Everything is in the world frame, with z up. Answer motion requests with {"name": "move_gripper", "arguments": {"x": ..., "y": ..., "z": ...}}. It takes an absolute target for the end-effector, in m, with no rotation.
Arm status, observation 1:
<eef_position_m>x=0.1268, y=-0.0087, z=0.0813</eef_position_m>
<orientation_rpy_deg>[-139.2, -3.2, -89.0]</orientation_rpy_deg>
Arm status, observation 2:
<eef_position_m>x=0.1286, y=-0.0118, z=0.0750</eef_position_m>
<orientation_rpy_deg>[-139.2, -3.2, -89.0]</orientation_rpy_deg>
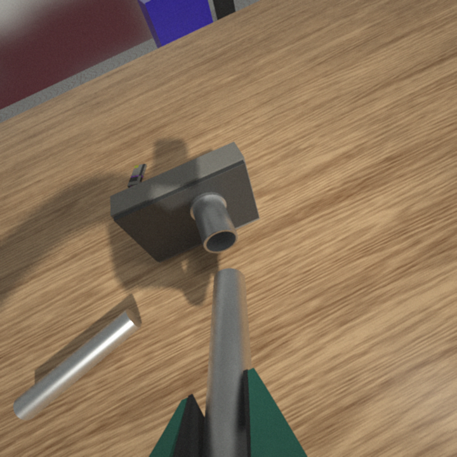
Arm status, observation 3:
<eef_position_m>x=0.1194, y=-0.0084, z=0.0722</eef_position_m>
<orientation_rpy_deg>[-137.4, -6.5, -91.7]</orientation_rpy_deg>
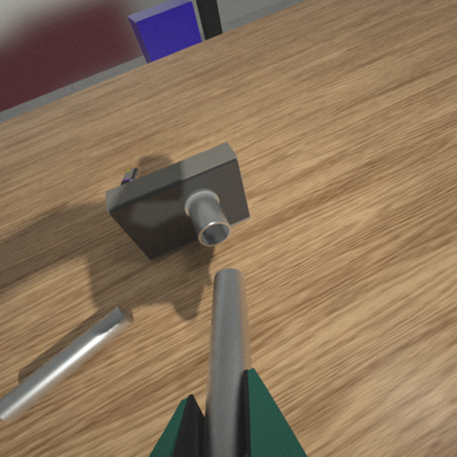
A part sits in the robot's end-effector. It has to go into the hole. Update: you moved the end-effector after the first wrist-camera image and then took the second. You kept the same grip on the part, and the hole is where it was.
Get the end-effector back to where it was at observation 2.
{"name": "move_gripper", "arguments": {"x": 0.1286, "y": -0.0118, "z": 0.0750}}
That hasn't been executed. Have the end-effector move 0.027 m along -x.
{"name": "move_gripper", "arguments": {"x": 0.0924, "y": -0.0084, "z": 0.0722}}
